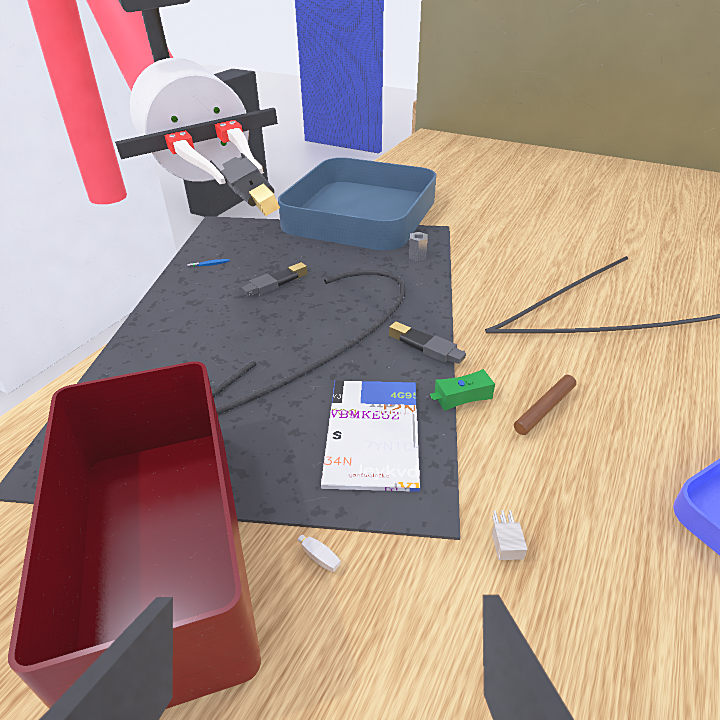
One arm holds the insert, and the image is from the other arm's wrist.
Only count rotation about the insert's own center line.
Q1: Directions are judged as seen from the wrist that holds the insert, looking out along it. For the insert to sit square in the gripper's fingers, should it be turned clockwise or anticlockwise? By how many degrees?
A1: 15 deg anticlockwise
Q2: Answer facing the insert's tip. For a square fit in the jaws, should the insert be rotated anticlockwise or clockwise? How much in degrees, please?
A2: 15 deg clockwise
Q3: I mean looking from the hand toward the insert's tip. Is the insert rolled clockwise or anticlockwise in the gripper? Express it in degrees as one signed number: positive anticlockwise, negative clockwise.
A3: -15
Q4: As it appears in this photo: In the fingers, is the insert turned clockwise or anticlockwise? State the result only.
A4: Anticlockwise
